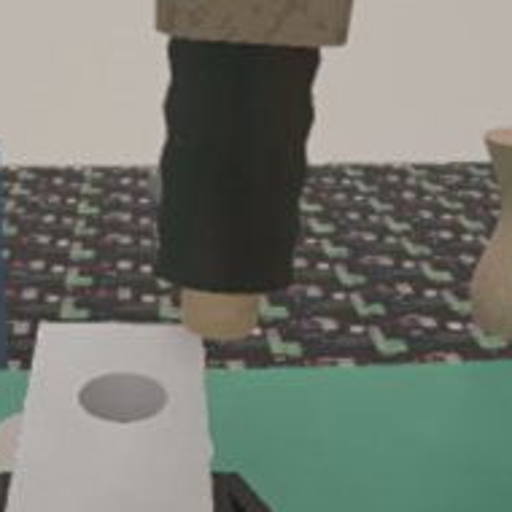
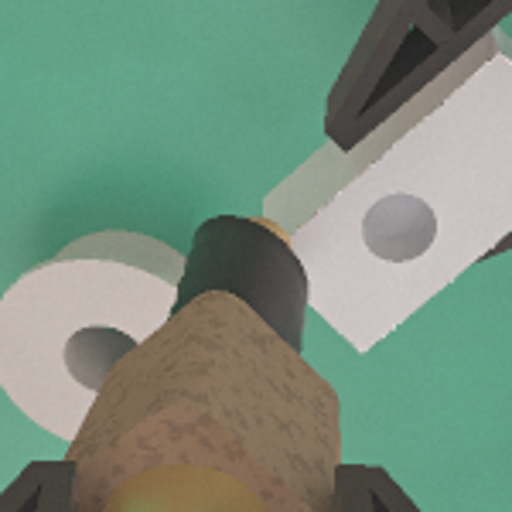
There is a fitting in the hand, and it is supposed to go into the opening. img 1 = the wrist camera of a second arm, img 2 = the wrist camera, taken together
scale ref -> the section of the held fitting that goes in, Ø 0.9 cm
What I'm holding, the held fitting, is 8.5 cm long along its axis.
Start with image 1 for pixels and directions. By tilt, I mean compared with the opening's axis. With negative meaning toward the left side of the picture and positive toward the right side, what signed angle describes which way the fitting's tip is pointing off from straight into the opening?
-3°
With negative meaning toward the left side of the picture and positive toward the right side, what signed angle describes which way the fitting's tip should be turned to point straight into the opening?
+3°
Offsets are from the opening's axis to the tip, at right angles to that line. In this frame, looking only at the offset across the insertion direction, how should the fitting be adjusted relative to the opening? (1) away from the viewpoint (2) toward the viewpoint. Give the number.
2
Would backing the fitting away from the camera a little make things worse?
Yes
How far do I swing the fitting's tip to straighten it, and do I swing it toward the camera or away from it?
3°, away from the camera
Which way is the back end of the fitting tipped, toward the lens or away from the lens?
Away from the lens
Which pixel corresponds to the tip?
(218, 323)
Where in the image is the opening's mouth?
(123, 396)
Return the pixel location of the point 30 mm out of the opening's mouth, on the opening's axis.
(123, 129)
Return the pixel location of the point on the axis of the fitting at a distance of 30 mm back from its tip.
(242, 71)
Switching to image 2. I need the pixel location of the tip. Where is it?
(256, 247)
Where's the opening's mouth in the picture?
(399, 228)
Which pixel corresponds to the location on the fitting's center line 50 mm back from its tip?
(204, 473)
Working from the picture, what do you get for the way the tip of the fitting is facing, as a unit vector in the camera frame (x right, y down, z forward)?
[0.15, -0.29, 0.95]
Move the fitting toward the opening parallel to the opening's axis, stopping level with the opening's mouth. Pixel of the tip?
(256, 245)
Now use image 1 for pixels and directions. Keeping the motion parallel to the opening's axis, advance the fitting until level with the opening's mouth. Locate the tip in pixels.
(218, 328)
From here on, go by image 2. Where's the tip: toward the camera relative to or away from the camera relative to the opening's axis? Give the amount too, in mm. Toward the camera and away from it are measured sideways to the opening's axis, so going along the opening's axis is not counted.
away, 0.9 mm
